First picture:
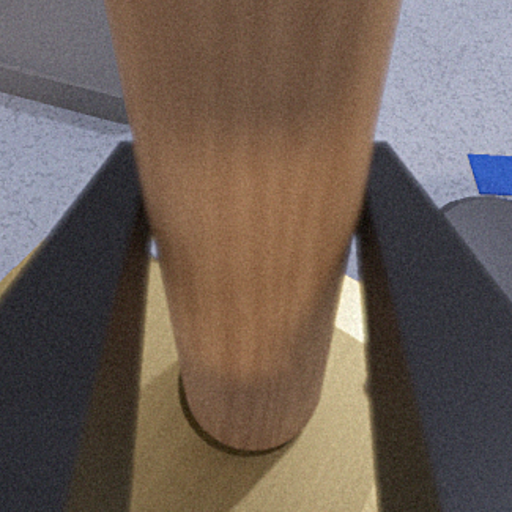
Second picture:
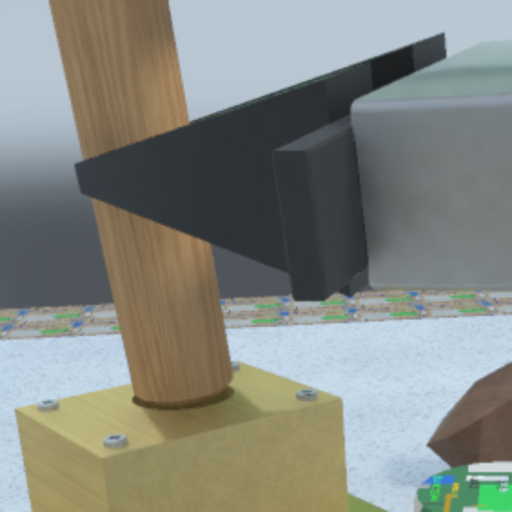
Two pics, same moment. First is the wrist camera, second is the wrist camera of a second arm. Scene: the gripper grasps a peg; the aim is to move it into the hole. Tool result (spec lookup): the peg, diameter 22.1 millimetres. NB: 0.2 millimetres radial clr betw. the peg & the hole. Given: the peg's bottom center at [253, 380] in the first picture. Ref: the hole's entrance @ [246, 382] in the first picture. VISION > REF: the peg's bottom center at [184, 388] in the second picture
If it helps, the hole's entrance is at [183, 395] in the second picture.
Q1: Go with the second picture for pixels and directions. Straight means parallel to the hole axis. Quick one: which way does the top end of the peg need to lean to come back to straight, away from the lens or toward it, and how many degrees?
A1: Away from the lens, 4.2°
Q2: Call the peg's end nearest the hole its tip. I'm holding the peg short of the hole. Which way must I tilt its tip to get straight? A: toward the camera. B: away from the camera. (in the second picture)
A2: A
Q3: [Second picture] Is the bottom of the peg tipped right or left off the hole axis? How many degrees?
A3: right, 4.5°
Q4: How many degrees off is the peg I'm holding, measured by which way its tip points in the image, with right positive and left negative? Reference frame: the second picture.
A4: 4.5°
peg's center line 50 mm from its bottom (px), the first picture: [253, 192]
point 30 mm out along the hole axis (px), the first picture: [268, 298]
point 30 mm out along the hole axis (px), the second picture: [168, 258]
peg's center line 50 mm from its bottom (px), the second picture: [139, 157]
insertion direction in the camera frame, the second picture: [0.03, 0.92, 0.38]
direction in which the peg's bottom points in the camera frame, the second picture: [0.09, 0.88, 0.46]
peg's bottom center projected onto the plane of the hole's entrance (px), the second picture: [185, 393]
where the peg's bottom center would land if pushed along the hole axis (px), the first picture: [252, 382]
